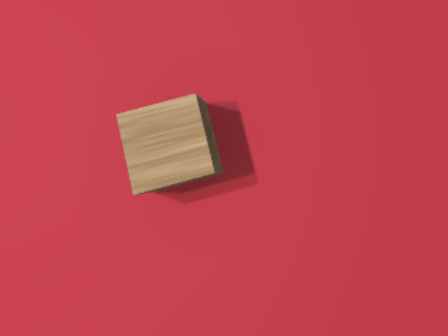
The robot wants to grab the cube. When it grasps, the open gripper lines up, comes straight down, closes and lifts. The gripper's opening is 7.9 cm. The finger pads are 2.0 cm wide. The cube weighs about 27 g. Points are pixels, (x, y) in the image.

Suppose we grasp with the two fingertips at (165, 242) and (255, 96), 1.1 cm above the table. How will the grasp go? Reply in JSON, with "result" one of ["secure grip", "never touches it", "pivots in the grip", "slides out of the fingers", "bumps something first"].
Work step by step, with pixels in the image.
Way in: clear.
The fingers overlap it by 2.5 cm from their tips.
They meet a corner or a slope.
That's too steep for friction to hold.
Answer: {"result": "slides out of the fingers"}
